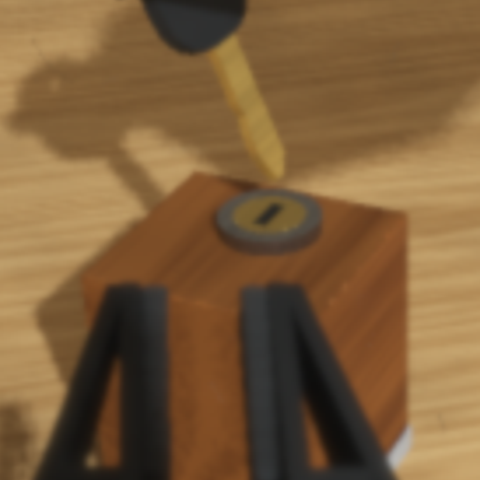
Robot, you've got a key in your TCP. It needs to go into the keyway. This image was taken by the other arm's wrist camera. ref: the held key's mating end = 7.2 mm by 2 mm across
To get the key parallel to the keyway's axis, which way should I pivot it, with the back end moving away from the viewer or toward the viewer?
Toward
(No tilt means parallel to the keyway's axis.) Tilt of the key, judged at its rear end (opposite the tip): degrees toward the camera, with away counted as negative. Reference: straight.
-10°
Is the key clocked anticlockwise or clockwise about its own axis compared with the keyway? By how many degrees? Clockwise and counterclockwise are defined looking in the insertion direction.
Can't tell exactly from this view: somewhere between 6 degrees clockwise and 34 degrees anticlockwise. I'd look again from closer, or from another side.
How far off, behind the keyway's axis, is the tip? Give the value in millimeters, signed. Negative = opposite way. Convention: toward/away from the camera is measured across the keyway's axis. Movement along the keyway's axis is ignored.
-1
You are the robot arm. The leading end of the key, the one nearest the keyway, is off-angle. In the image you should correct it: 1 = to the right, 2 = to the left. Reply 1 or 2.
2
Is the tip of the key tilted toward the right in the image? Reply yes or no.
yes
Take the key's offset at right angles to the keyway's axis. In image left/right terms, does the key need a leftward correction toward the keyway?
Yes
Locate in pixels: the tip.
(277, 177)
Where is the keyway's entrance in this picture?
(269, 214)
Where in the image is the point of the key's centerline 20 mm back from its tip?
(234, 76)
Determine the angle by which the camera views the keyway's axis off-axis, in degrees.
60
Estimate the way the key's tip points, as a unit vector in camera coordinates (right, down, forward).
[0.41, 0.87, 0.29]
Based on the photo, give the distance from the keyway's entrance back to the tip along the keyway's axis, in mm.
8
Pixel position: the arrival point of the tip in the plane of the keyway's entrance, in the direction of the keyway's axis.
(279, 216)
